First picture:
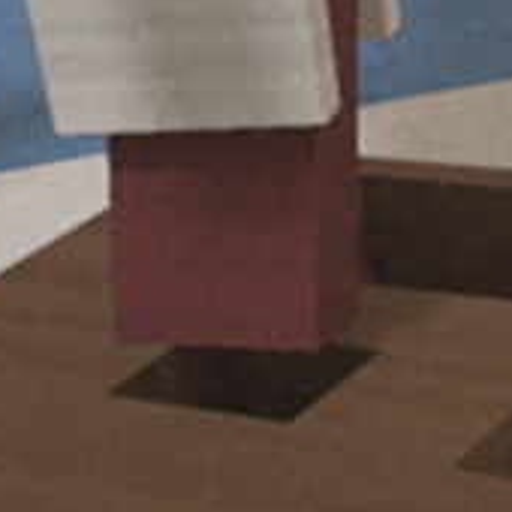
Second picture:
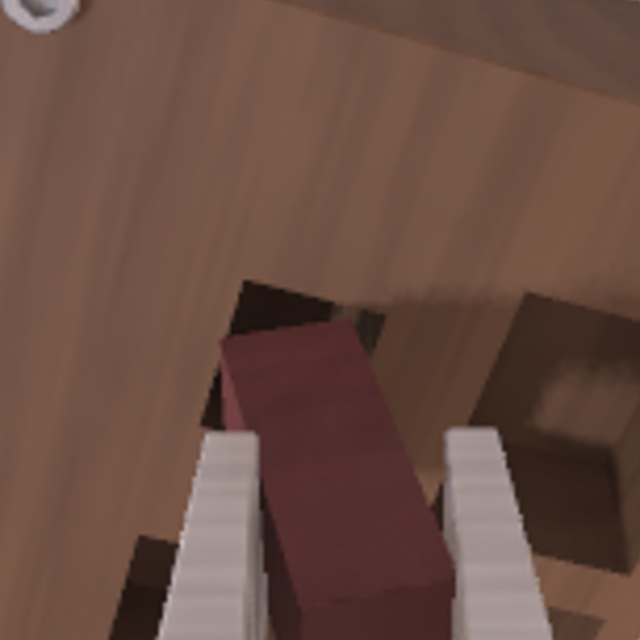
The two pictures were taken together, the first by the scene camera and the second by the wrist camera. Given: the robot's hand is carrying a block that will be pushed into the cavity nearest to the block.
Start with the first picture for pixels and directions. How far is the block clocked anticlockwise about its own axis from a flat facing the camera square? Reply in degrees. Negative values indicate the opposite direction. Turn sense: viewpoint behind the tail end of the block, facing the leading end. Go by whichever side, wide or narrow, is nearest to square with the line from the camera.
-18
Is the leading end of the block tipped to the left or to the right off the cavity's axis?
left
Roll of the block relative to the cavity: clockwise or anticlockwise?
anticlockwise
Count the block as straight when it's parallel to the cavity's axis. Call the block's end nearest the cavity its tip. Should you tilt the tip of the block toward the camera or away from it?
away
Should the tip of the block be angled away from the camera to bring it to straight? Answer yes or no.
yes
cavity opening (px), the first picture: (243, 372)
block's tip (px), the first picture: (239, 332)
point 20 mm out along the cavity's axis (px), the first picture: (208, 152)
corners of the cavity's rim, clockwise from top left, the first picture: (102, 394), (202, 325), (383, 350), (289, 423)
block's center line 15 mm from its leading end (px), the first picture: (235, 156)
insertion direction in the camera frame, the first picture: [0.12, 0.84, 0.52]
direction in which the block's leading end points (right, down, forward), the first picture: [0.00, 0.94, 0.33]
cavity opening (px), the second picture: (290, 372)
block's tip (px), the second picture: (287, 396)
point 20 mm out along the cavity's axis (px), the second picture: (285, 490)
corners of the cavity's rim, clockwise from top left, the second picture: (243, 278), (387, 315), (333, 458), (198, 426)
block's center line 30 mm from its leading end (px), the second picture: (357, 599)
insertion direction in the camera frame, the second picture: [0.00, -0.60, 0.80]
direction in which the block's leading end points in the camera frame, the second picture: [-0.23, -0.63, 0.74]
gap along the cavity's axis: 3.9 mm
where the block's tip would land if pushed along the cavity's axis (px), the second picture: (288, 374)
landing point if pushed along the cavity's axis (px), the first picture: (245, 373)
